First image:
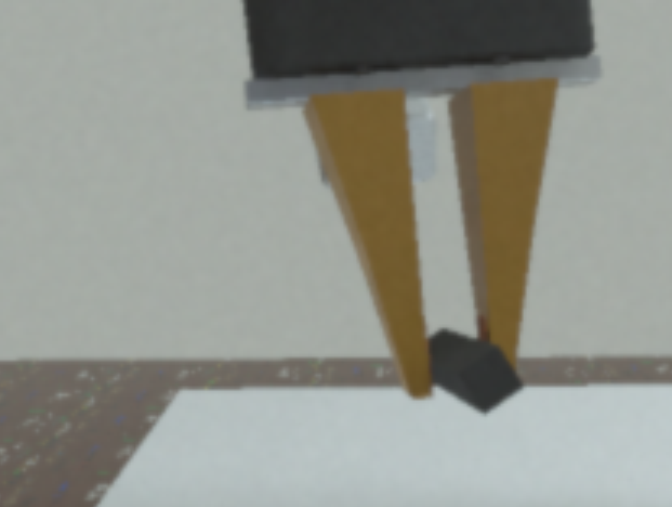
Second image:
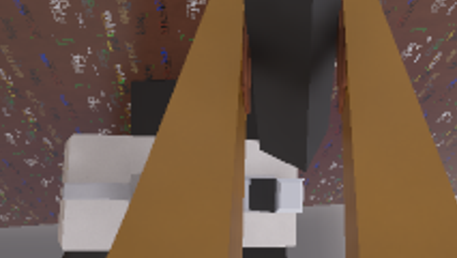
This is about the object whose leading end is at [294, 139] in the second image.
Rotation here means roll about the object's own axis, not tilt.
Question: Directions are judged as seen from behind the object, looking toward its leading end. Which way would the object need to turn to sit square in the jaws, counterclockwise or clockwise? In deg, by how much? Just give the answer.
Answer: 27° counterclockwise
